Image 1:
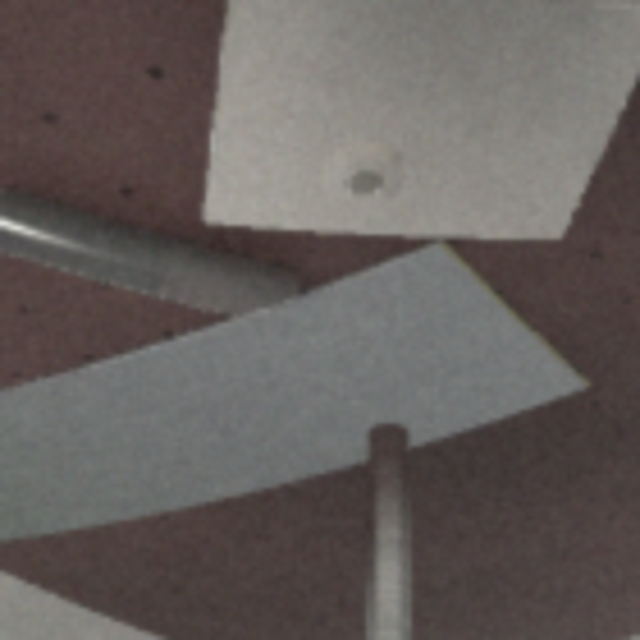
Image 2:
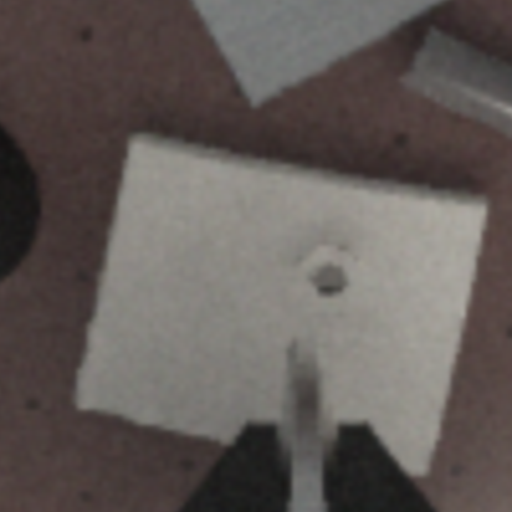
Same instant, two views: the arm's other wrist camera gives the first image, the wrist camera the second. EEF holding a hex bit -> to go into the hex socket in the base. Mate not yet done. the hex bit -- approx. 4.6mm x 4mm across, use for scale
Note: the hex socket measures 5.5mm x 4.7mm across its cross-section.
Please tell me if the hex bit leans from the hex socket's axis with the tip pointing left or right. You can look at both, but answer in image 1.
Right
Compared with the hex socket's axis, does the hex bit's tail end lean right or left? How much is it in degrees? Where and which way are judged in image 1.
Left, 5 degrees
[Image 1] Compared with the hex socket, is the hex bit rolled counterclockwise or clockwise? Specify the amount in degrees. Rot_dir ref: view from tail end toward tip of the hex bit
Can't tell exactly from this view: probably between 20 degrees clockwise and 22 degrees counterclockwise. A closer look or another angle would help.
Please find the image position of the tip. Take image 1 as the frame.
[388, 429]
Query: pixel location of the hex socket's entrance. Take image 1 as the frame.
[365, 183]
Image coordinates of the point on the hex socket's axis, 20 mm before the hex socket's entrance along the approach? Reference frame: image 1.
[376, 311]
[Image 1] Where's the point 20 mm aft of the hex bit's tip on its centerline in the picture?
[388, 600]
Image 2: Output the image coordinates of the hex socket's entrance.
[328, 280]
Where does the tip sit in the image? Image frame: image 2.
[307, 348]
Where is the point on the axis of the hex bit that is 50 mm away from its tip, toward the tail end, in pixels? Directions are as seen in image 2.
[307, 499]
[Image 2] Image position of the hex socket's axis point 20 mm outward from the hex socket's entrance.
[318, 313]
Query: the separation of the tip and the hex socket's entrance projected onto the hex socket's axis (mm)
36.0 mm
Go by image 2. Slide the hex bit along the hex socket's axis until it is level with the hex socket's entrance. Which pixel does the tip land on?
[328, 282]
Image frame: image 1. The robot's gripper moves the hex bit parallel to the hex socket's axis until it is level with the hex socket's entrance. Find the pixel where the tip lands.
[365, 182]
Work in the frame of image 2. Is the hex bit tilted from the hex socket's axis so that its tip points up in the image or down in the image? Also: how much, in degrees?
Down, 2 degrees
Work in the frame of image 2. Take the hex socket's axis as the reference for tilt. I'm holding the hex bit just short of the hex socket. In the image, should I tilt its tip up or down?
Up
